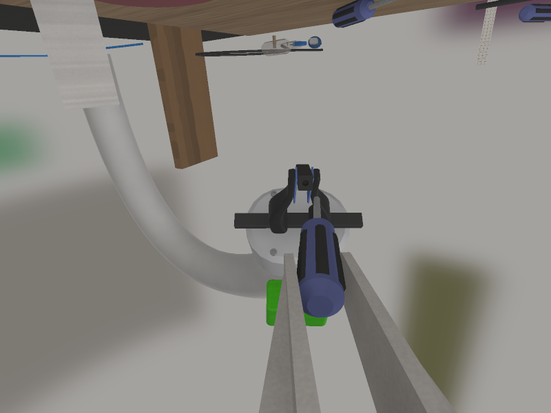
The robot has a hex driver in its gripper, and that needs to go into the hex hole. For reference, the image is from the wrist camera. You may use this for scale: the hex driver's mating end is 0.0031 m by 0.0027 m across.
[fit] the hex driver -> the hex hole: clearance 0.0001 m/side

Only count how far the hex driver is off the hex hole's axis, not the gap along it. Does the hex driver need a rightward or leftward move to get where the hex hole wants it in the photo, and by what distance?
Leftward, 2.9 mm

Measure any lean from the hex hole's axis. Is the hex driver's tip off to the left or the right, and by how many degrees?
The right, 6°

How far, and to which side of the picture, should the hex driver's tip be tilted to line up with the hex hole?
6° to the left

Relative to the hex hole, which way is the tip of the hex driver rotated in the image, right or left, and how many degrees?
Right, 6 degrees

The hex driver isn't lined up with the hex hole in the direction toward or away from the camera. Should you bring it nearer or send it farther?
Nearer

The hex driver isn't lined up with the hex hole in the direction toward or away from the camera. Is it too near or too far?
Too far

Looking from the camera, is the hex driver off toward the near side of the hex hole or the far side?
Far side
